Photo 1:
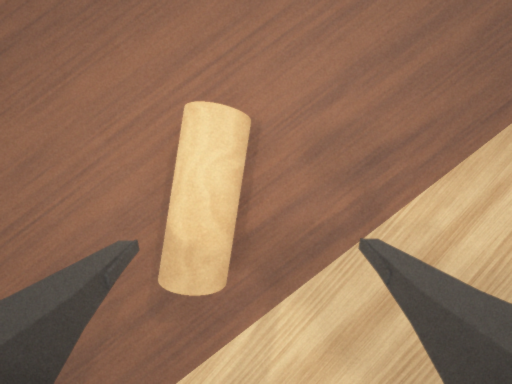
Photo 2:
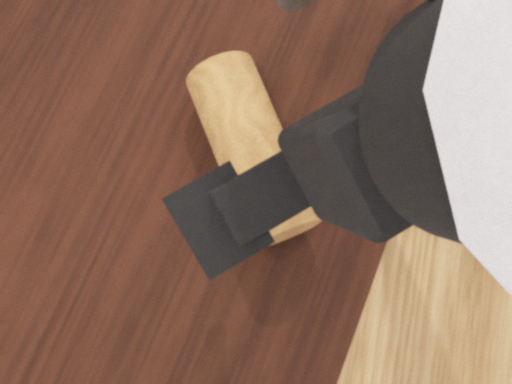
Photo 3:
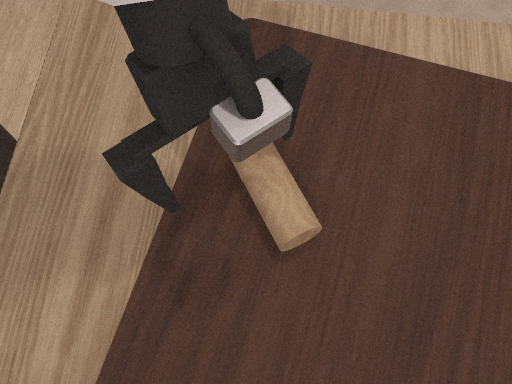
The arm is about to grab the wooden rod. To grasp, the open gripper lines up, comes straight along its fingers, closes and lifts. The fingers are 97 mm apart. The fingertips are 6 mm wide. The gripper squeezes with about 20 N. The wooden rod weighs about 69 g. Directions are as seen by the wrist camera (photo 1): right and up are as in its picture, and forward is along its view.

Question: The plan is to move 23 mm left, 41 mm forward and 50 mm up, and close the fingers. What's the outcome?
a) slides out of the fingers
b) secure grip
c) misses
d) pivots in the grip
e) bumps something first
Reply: b

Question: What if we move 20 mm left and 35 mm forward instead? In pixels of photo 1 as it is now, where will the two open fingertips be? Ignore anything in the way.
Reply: (136, 230) and (298, 229)

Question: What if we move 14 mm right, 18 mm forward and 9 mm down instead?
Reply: (183, 254) and (369, 253)

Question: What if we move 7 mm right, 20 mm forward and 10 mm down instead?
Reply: (172, 255) and (354, 253)
